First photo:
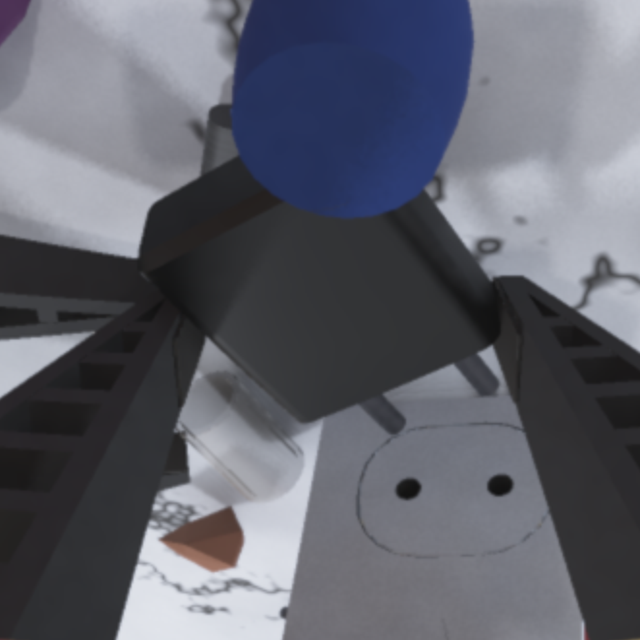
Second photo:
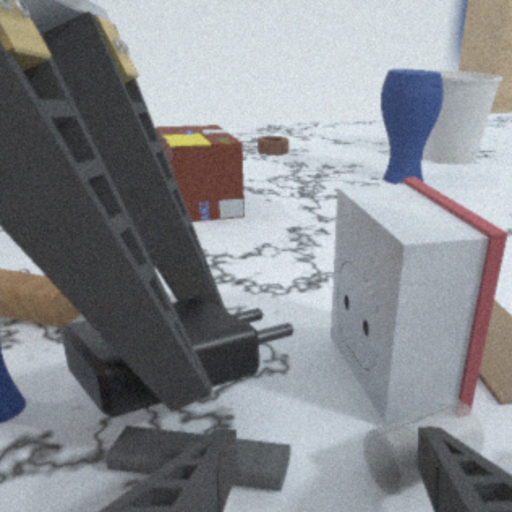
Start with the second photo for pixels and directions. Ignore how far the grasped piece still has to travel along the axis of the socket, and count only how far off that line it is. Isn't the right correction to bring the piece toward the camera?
Yes
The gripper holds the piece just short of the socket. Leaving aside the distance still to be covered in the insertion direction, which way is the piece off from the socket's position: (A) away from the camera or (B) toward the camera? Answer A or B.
A
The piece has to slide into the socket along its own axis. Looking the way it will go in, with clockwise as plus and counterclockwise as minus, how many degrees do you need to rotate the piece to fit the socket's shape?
+9.4°
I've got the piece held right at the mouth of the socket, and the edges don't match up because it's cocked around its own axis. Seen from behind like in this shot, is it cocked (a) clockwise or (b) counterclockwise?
b
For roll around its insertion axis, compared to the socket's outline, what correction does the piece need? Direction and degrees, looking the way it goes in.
Clockwise 9.4°
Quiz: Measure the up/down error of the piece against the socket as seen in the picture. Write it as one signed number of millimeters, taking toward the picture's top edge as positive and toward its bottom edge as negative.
+1.0 mm
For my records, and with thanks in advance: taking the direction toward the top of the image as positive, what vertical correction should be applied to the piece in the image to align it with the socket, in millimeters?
-1.0 mm
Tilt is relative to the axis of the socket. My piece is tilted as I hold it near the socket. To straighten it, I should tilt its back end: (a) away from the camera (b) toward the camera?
a
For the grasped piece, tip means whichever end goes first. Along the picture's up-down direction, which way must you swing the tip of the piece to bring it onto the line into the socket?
Downward
